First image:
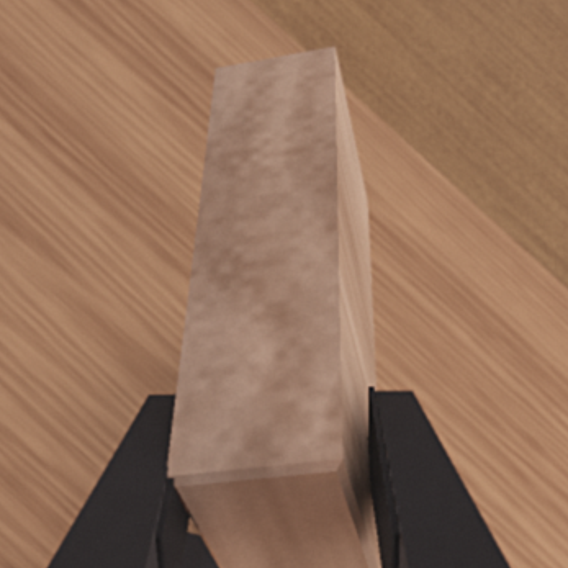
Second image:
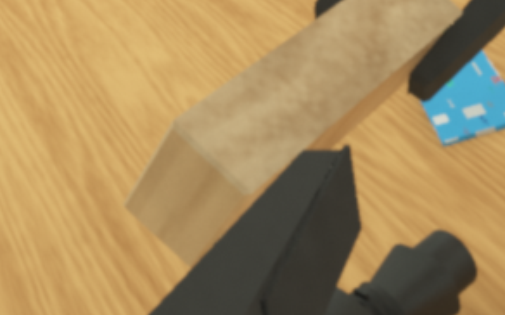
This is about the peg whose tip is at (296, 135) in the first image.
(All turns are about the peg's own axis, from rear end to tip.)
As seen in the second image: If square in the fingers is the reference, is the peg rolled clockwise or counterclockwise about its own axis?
Clockwise
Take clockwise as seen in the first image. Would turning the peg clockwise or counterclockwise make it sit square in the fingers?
Clockwise
